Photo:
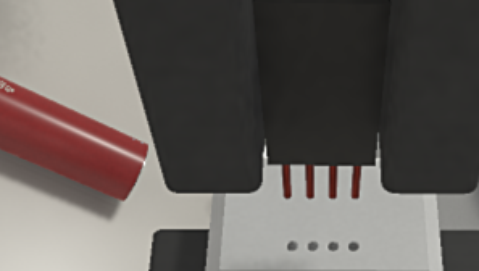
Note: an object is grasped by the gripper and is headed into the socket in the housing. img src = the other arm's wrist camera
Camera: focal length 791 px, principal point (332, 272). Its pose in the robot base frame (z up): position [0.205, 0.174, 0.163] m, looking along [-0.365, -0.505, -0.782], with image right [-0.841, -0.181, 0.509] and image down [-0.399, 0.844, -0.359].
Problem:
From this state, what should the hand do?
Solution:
It's lined up and straight, so guide it straight in.

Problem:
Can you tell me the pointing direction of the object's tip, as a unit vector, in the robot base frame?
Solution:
[-0.51, 0.00, -0.86]

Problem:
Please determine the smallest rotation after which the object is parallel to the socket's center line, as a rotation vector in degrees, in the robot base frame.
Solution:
[0, 0, 0]

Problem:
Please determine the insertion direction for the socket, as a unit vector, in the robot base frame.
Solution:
[-0.51, 0.00, -0.86]

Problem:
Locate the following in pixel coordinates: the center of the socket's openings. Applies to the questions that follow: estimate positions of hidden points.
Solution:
(322, 246)

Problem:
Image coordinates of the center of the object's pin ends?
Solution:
(321, 195)

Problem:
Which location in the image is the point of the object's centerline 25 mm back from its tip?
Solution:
(321, 21)

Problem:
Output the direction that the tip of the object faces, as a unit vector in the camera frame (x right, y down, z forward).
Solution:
[-0.01, 0.51, 0.86]

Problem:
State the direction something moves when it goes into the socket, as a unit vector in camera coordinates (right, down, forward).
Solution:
[-0.01, 0.51, 0.86]

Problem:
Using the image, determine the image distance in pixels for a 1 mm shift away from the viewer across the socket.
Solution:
6.8

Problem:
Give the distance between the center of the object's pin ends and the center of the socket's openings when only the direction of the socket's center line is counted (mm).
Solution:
10.5 mm

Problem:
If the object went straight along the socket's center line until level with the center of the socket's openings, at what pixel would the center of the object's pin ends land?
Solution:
(321, 246)
